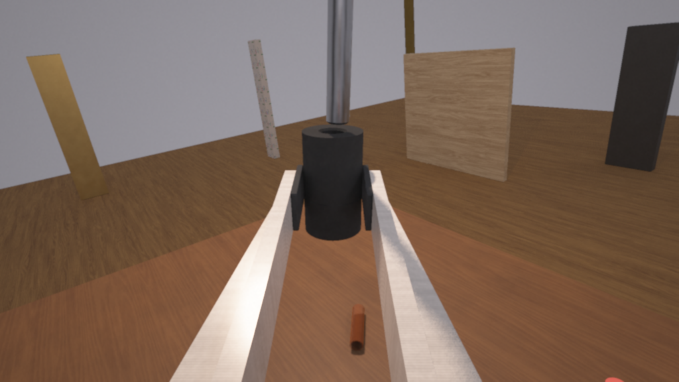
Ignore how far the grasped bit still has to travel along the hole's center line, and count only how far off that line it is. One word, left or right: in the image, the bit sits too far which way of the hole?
right
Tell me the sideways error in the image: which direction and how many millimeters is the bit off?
Right, 2 mm
